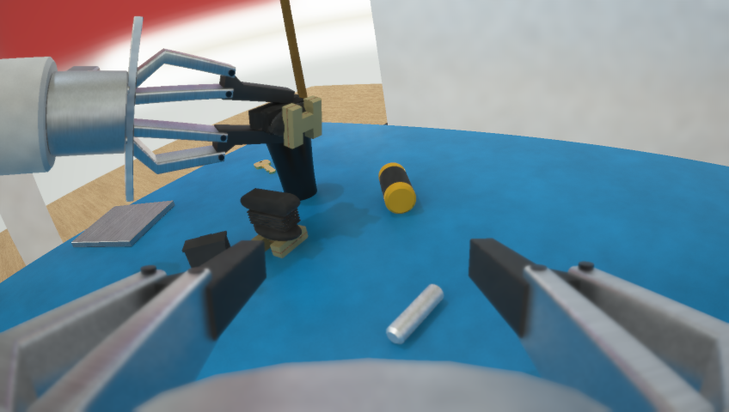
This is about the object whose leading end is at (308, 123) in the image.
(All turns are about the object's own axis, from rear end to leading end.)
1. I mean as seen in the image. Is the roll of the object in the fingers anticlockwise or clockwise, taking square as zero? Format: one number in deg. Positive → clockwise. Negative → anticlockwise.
-16
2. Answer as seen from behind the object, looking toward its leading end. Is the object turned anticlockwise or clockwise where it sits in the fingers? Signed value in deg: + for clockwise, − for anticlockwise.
16
